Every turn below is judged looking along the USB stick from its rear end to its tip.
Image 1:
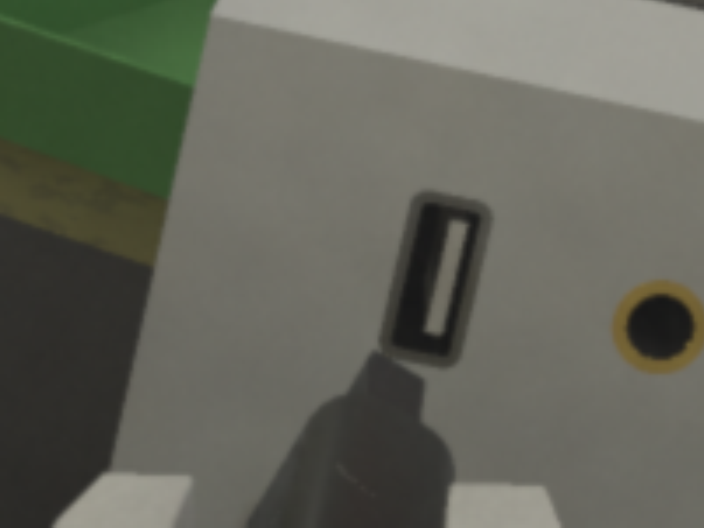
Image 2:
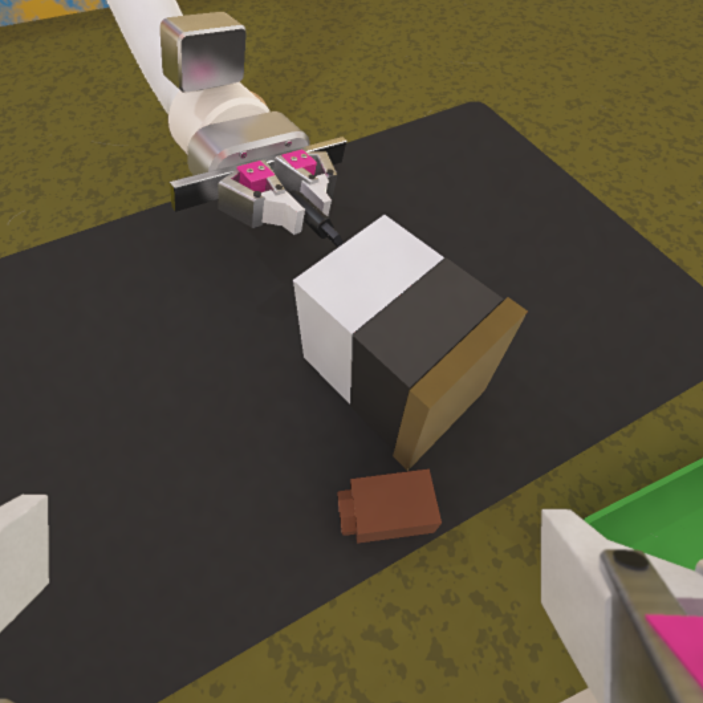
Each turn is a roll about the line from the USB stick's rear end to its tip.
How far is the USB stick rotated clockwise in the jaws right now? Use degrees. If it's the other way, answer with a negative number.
31
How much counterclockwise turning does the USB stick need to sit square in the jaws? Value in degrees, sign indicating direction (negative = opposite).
31
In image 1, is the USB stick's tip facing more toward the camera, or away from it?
away
